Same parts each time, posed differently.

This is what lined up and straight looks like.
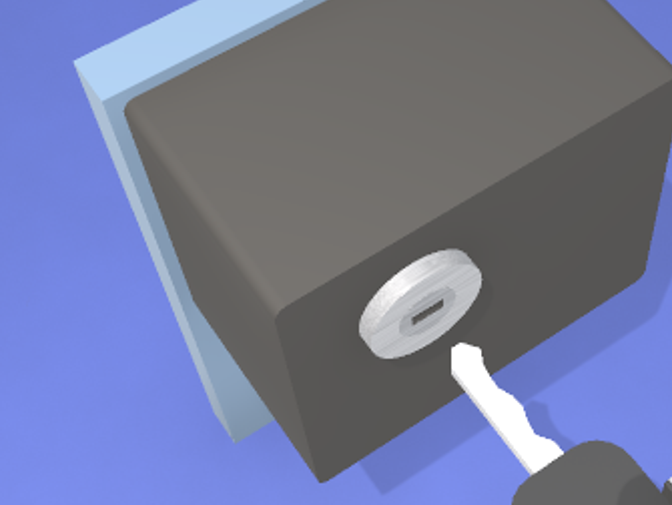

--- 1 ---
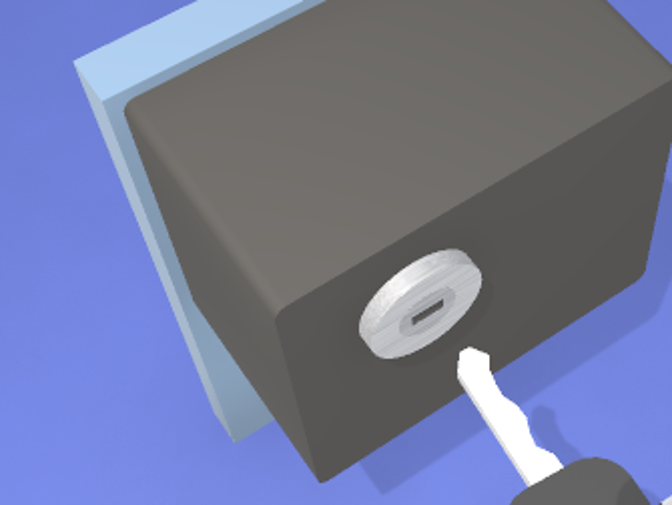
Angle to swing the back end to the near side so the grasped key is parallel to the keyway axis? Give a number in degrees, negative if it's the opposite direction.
-1.4
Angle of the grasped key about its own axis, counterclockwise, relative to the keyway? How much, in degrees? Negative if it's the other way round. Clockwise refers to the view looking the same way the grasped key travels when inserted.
-1.0
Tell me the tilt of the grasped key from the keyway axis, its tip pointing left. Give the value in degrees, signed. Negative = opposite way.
-4.7

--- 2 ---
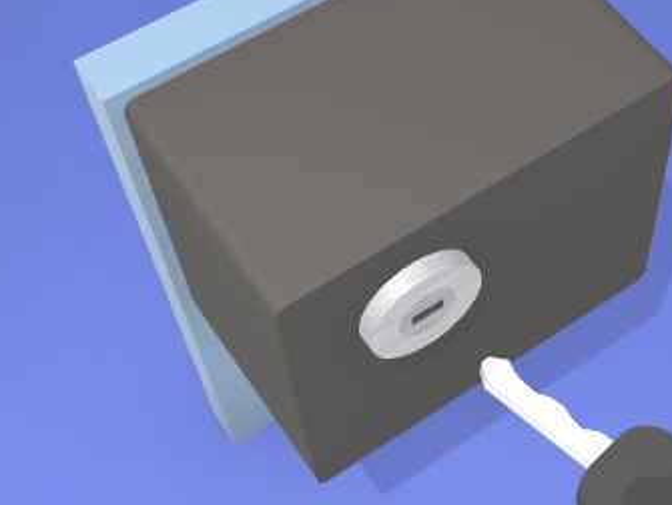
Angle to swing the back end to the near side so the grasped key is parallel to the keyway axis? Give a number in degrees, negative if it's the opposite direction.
4.0
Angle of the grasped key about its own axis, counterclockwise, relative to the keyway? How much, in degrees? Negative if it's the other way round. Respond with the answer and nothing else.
-11.9
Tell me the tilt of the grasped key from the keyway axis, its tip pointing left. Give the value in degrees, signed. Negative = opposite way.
12.7

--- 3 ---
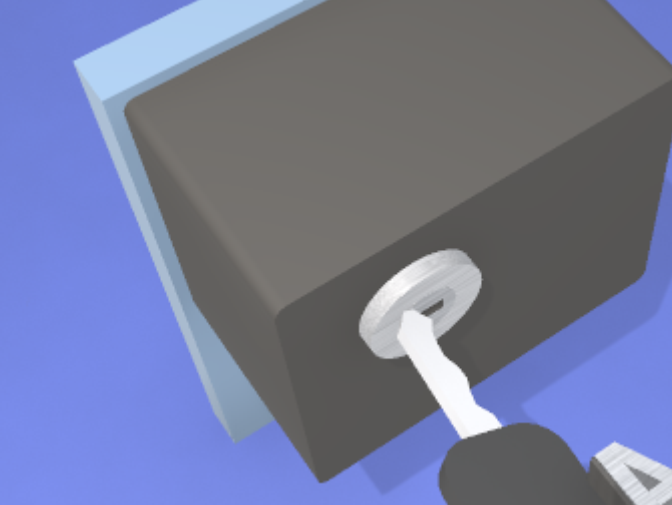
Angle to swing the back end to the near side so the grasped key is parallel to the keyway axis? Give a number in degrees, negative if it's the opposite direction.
-6.0
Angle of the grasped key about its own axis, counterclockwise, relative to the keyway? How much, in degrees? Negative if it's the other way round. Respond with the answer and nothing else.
-23.2
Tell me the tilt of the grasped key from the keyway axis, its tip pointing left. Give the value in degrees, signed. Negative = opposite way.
-4.2

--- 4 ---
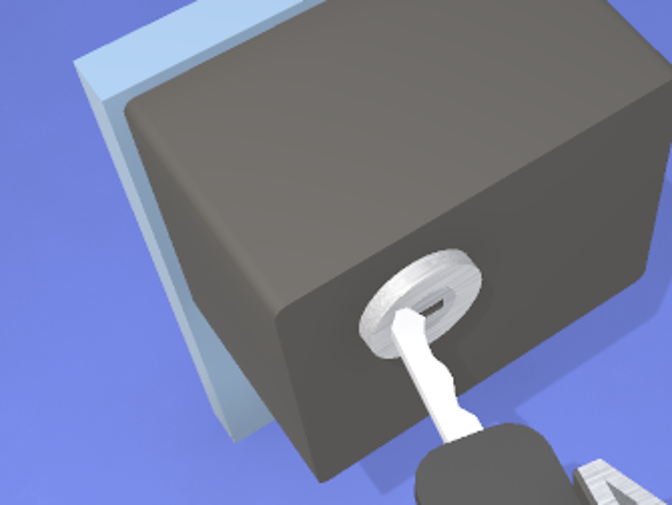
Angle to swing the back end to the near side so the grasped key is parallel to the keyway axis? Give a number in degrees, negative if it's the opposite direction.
-6.8
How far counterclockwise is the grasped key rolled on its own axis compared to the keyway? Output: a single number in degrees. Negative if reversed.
-6.6
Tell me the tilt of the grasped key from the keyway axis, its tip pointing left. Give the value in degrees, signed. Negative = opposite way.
-9.1

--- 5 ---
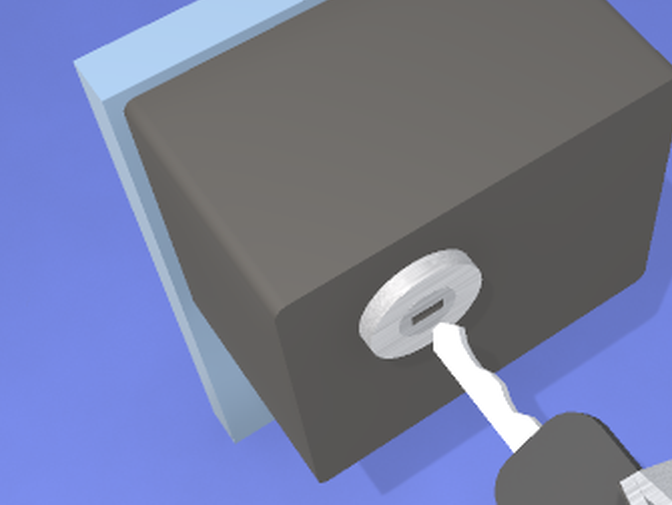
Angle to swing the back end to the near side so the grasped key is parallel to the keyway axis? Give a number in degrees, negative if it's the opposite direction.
0.0
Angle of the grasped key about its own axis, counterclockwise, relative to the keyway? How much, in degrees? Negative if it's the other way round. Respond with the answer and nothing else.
32.2
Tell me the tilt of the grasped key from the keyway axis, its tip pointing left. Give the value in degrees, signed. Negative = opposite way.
0.0

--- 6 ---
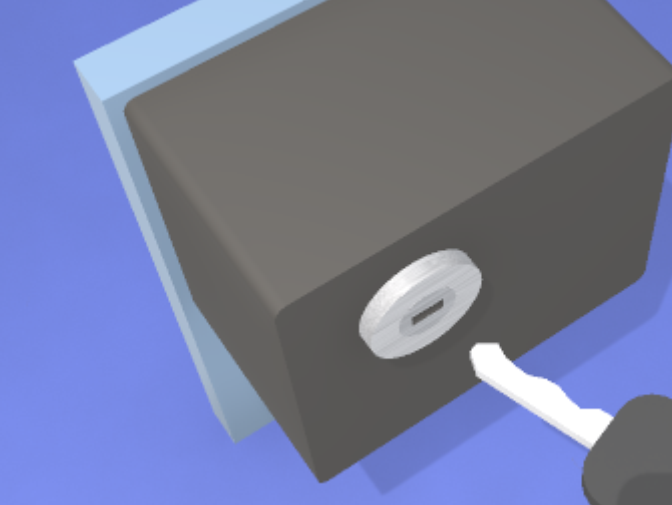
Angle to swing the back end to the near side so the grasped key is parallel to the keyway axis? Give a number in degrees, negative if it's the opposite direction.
4.9
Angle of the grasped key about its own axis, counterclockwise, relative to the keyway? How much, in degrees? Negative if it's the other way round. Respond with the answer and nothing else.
-0.7
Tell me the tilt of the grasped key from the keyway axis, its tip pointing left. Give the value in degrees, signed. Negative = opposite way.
18.0

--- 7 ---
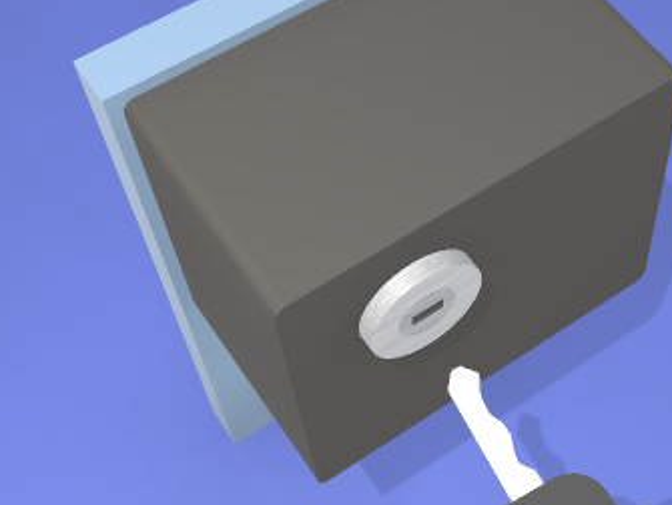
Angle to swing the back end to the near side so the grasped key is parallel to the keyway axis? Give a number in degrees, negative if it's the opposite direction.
-2.9
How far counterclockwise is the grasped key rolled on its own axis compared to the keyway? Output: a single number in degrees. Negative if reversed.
9.4
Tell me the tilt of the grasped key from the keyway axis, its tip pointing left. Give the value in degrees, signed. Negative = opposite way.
-7.0
